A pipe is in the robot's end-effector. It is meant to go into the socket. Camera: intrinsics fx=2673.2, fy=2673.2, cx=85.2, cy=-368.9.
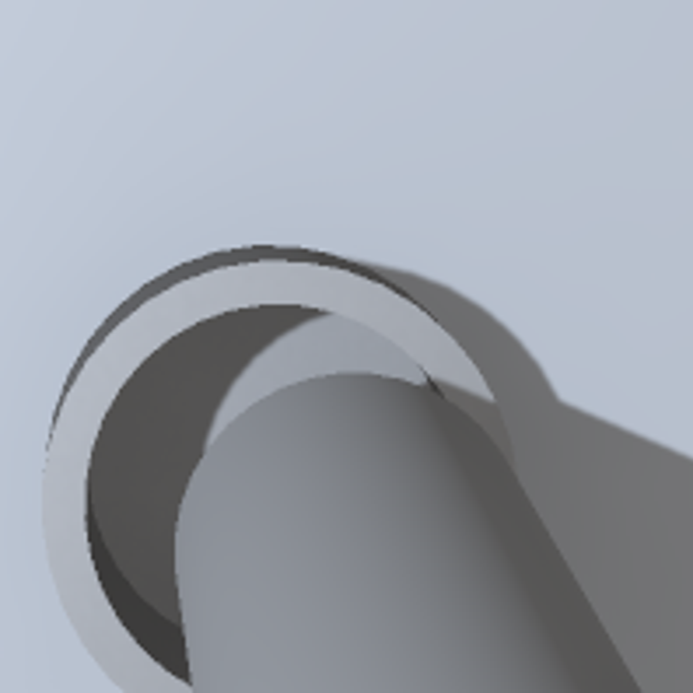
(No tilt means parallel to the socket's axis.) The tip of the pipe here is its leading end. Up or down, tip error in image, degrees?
Up 7°
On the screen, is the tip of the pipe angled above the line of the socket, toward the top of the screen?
Yes
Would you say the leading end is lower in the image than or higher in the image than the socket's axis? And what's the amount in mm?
Lower, 2 mm
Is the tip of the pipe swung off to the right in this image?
No.
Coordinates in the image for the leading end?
(353, 552)
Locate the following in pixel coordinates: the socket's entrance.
(280, 505)
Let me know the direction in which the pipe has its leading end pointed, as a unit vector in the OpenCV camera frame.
[-0.01, 0.02, 1.00]
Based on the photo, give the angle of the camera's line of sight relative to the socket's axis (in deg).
11°
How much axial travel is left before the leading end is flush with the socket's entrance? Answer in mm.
Can't tell exactly from nearly end-on: roughly 0 to 8 mm. A side view would settle it.
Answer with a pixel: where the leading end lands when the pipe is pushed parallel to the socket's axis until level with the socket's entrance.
(348, 540)
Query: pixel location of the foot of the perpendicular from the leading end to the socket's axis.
(284, 516)
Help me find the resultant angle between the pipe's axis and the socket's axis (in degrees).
7°
